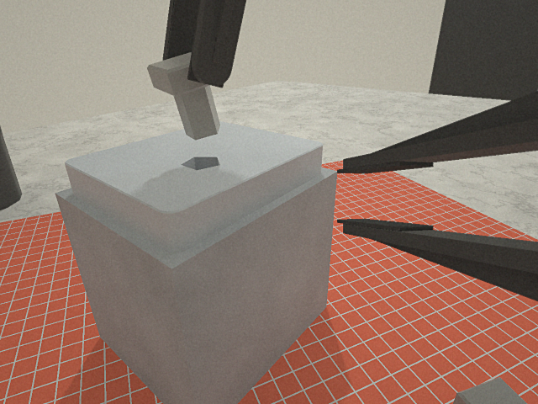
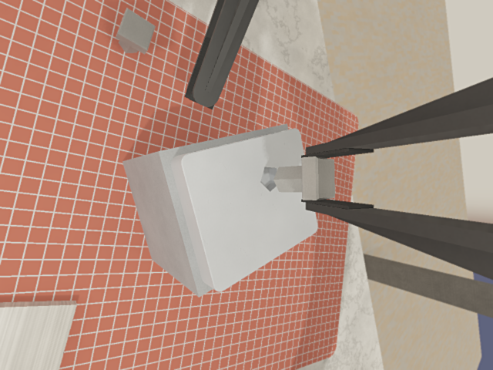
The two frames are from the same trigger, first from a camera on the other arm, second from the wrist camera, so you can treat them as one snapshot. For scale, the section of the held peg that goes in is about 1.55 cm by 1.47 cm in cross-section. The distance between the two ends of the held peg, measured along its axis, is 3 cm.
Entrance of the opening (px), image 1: (201, 162)
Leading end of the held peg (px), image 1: (204, 131)
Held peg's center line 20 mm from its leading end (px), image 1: (190, 85)
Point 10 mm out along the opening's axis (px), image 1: (199, 140)
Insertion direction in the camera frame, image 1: [0.02, 0.90, 0.44]
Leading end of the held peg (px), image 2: (281, 179)
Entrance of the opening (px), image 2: (270, 178)
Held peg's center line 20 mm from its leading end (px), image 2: (310, 178)
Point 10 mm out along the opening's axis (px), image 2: (280, 178)
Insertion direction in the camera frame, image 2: [-0.60, 0.01, 0.80]
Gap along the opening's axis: 13 mm
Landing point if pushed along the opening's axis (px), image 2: (267, 179)
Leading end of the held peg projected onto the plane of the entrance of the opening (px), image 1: (207, 160)
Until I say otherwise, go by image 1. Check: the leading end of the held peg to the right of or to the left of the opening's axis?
Right
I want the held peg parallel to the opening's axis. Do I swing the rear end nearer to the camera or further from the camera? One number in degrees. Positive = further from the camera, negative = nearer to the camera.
6
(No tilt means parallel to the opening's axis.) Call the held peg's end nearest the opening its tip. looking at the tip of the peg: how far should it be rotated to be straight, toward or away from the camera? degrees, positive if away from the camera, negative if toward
-6°
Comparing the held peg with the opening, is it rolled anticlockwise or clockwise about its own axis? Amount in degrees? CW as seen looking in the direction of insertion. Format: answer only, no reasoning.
Clockwise, 16°
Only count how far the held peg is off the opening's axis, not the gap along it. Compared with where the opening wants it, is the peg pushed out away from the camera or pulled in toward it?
Pushed out
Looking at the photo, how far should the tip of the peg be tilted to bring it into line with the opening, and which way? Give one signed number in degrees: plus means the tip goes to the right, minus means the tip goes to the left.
-10°
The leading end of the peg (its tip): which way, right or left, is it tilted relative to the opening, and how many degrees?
Right, 10°
